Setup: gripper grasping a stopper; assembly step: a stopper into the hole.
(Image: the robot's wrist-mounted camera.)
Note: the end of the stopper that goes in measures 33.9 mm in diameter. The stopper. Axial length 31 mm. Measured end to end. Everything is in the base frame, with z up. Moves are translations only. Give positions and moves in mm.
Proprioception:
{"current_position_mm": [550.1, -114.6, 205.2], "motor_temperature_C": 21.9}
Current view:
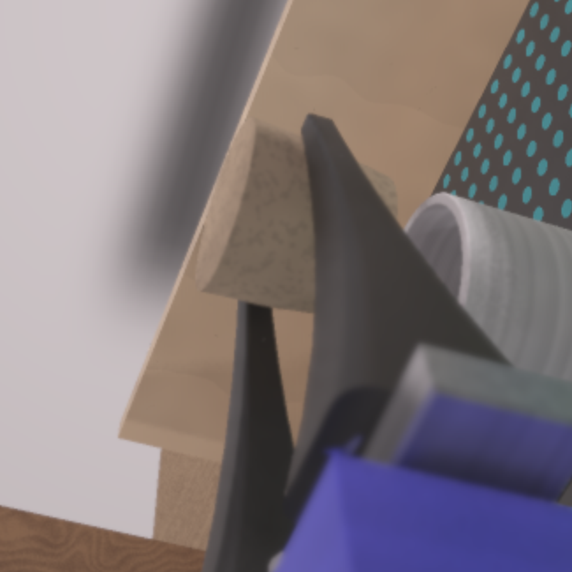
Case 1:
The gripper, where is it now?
[550.1, -114.6, 205.2]
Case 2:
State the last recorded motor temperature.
21.9 C
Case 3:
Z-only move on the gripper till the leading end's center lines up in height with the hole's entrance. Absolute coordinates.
[550.1, -114.6, 194.1]
